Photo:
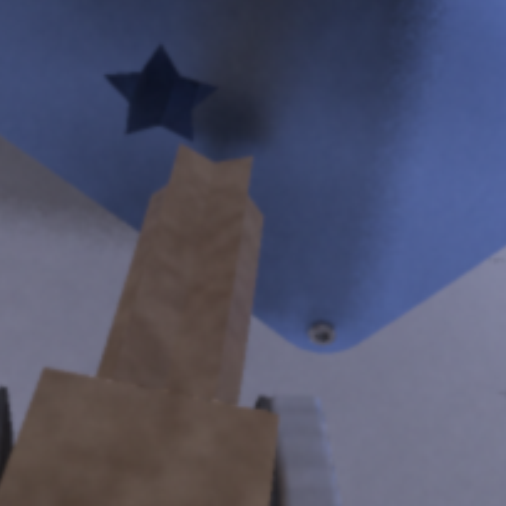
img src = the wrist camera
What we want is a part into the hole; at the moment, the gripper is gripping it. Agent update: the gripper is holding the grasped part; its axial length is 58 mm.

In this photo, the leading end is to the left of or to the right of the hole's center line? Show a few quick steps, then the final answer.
Leading end at x=210, y=188, hole at x=160, y=97
Gap along the axis ≈ 7.4 mm
Pushed straight in, it lands at x=218, y=154
Its miss has a component of 72.4 px to the right
Scale that way ≈ 8.13 px/mm
Offset = 72.4 / 8.13 = 8.9 mm
Answer: right

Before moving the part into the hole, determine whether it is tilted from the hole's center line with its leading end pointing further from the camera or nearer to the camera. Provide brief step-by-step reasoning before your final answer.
If it were straight, the part would be seen about 36° from end-on
It's seen about 35° from end-on
Its tail end leans 36 - 35 = 1° nearer to the camera, so its leading end points further from the camera
Answer: further

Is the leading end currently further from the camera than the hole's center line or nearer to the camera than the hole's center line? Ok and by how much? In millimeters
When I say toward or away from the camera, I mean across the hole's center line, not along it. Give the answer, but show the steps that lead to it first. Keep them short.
Leading end at x=210, y=188, hole at x=160, y=97
Gap along the axis ≈ 7.4 mm
Pushed straight in, it lands at x=218, y=154
Its miss has a component of 37.1 px further from the camera
Scale that way ≈ 6.77 px/mm
Offset = 37.1 / 6.77 = 5.5 mm
Answer: further, 5.5 mm

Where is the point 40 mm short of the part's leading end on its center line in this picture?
x=150, y=456

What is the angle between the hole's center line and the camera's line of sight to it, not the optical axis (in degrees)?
31°

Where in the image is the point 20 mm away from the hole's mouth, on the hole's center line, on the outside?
x=124, y=192

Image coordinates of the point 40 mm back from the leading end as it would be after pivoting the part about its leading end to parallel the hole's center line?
x=140, y=462

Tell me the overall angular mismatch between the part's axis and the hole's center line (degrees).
2°
